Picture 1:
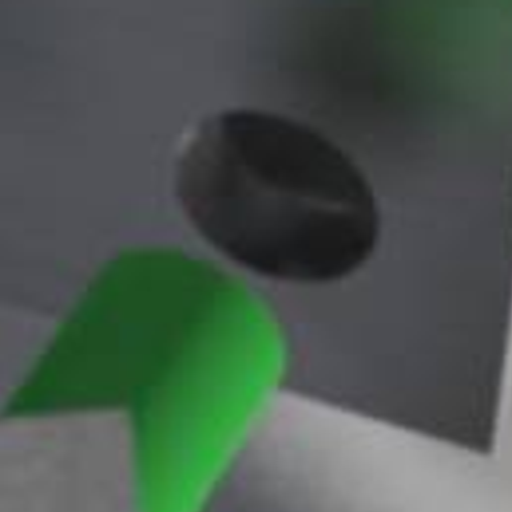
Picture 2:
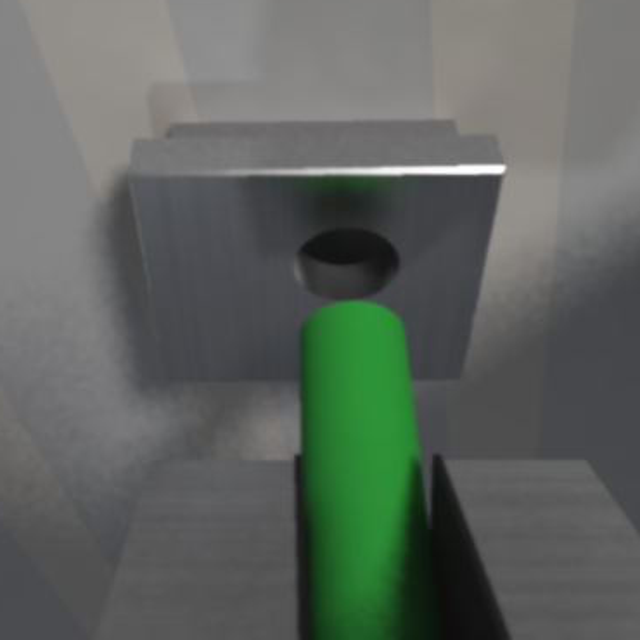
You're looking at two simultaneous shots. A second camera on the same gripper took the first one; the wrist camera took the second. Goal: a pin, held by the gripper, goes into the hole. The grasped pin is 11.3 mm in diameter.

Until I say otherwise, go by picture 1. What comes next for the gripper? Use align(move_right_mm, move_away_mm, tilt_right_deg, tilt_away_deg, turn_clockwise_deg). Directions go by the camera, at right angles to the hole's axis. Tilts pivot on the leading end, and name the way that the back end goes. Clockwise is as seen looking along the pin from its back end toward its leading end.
align(0.1, -0.1, 0, 0, 0)
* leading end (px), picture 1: (186, 328)
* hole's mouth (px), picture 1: (273, 199)
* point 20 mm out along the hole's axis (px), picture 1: (102, 460)
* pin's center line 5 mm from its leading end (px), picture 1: (143, 394)
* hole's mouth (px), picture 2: (346, 265)
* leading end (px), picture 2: (351, 336)
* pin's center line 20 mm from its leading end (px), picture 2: (363, 508)
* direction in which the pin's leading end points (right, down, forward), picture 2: [0.00, -0.69, 0.72]
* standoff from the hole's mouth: 10.2 mm
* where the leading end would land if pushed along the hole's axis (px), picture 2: (346, 266)
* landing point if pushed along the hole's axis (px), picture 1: (270, 199)
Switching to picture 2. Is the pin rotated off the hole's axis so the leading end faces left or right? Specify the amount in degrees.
0 degrees
